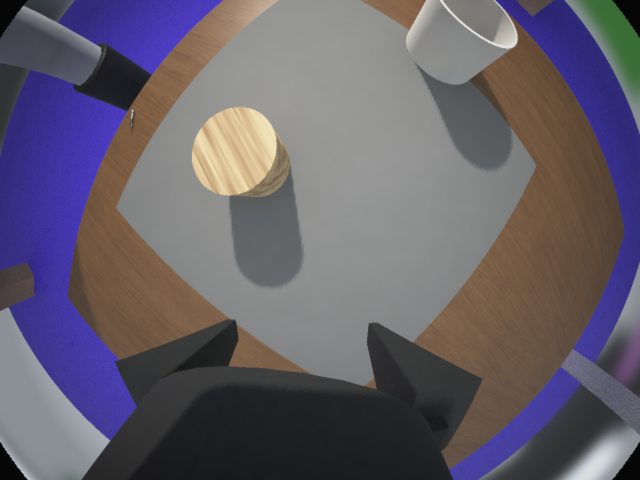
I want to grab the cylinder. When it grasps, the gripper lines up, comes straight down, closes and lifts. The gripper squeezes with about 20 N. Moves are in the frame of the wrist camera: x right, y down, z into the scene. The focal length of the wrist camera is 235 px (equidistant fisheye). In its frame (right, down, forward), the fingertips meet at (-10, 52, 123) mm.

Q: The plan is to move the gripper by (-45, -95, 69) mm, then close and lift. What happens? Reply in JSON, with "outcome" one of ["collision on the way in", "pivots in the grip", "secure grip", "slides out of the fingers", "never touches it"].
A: {"outcome": "secure grip"}

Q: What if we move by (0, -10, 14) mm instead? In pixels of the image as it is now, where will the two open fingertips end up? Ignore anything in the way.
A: (243, 307) and (364, 309)

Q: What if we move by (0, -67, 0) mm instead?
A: (233, 211) and (370, 210)
